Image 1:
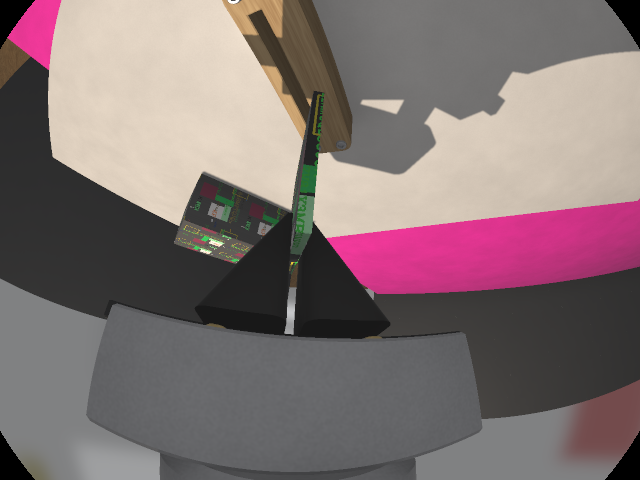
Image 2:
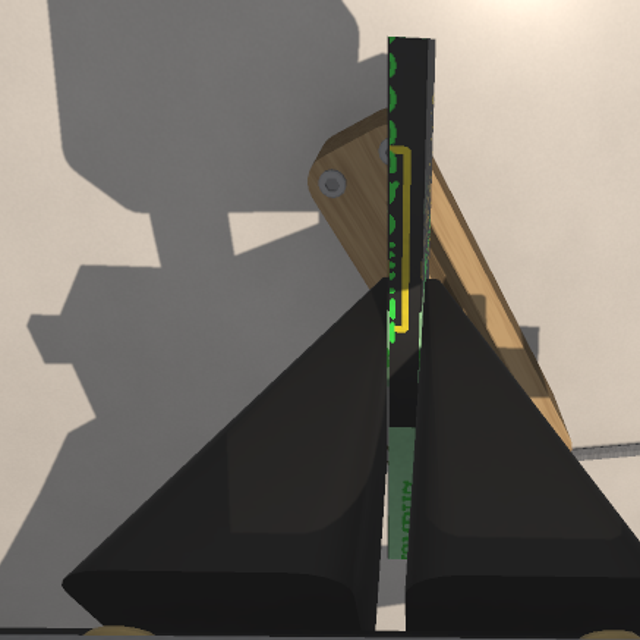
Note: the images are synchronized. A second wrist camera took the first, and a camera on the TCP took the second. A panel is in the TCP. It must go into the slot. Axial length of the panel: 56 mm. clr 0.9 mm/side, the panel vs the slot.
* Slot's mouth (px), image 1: (290, 80)

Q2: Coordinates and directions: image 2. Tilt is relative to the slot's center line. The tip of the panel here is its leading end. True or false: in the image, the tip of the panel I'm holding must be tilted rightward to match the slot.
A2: False

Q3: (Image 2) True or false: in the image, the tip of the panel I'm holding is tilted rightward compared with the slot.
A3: True

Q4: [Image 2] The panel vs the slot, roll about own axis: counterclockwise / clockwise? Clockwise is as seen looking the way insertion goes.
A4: Clockwise

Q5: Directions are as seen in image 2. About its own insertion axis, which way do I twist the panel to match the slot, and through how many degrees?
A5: Counterclockwise, through 29 degrees.
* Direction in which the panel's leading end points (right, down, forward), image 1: [0.07, -0.95, 0.30]
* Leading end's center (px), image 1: (306, 146)
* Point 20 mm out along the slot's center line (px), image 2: (479, 367)
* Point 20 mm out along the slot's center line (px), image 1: (279, 106)
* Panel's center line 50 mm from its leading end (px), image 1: (294, 246)
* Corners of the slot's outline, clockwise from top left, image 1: (247, 15), (261, 9), (321, 134), (311, 135)
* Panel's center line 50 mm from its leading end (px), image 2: (406, 329)
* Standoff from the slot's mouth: 12.4 mm
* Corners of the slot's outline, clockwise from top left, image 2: (388, 203), (411, 190), (538, 424), (518, 433)
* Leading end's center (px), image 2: (420, 227)

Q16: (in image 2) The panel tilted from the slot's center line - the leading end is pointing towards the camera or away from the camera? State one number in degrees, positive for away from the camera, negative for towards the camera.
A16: 3

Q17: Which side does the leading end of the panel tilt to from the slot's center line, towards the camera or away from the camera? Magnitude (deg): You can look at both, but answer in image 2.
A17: Away, 3°
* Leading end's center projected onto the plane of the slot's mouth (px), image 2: (418, 209)
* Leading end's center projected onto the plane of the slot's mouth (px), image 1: (309, 129)
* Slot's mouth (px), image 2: (471, 325)

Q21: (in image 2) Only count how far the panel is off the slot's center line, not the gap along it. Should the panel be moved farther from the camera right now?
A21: Yes

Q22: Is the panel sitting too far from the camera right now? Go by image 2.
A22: No

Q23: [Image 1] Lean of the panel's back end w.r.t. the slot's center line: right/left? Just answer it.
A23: Right

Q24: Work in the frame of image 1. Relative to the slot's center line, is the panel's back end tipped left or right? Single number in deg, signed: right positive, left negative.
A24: 4
